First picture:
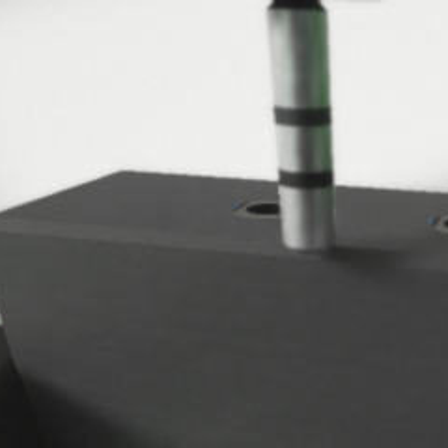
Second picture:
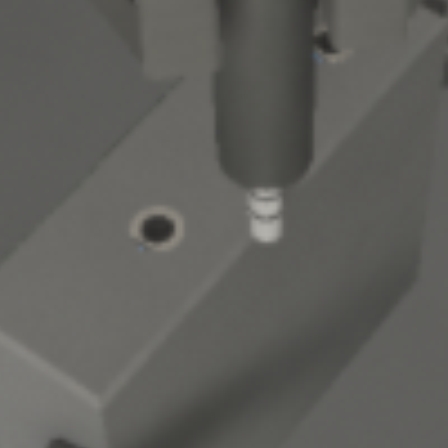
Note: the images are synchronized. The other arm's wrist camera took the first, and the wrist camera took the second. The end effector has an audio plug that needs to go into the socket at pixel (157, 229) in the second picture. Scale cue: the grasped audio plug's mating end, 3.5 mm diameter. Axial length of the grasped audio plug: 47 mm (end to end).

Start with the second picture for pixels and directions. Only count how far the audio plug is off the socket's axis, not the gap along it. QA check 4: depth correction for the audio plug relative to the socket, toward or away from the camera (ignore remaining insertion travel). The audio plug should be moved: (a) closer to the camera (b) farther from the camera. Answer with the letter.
b
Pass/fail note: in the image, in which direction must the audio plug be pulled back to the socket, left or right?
Left
